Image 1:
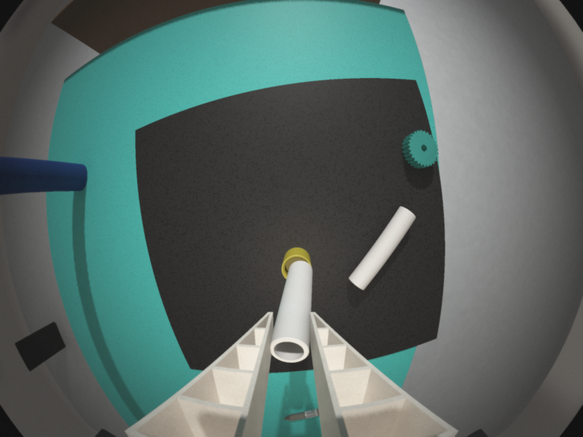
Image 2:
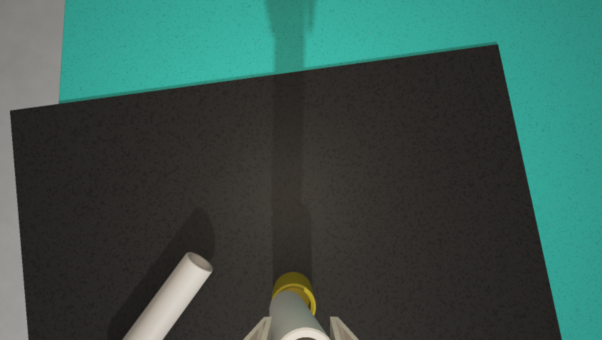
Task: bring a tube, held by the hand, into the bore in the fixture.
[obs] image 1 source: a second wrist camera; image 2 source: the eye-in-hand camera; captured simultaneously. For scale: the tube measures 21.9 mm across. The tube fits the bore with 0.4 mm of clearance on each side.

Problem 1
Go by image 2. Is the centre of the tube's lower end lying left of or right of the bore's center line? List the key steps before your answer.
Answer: Tip at [287, 309], bore at [293, 306]
Gap along the axis ≈ 4.7 mm
Pushed straight in, it lands at [287, 306]
Its miss has a component of 6.0 px left
Scale that way ≈ 1.59 px/mm
Offset = 6.0 / 1.59 = 3.8 mm
Answer: Left

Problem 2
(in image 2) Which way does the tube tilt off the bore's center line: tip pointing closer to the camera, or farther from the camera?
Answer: Farther

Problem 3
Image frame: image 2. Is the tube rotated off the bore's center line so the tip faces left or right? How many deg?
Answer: 4 deg left

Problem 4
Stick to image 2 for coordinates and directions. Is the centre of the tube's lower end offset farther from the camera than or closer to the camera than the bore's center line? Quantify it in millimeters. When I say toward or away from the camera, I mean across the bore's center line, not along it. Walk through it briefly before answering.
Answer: Image 2: tip at [287, 309], bore at [293, 306]
Image 1: tip at [300, 271], bore at [296, 269]
Let g be the gap along the axis, d the offset away from image 2's camera, and s the offset to the right in image 2
s ≈ -3.8 mm
In image 2 it looks 1.2 mm out along the axis: 0.32 g + 0.95 d + 0.03 s = 1.2
In image 1 it looks 1.5 mm out along the axis: 0.32 g - 0.95 d + 0.05 s = 1.5
Solving: g = 4.7 mm, d = -0.2 mm
Answer: 0.2 mm closer

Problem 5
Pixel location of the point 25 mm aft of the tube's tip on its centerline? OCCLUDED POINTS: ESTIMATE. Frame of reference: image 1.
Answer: [298, 285]

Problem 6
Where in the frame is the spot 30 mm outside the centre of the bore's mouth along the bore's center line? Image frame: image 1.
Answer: [296, 281]

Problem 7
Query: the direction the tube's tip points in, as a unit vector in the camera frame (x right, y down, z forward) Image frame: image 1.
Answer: [0.10, -0.24, 0.96]

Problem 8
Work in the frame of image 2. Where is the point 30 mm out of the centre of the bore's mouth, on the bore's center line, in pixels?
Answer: [294, 326]

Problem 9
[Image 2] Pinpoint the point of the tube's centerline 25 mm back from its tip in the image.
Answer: [290, 318]

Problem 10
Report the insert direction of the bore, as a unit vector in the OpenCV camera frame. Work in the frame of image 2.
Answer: [-0.04, 0.09, 1.00]

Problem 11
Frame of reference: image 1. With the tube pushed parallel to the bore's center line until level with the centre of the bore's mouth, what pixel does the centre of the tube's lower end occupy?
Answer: [300, 269]
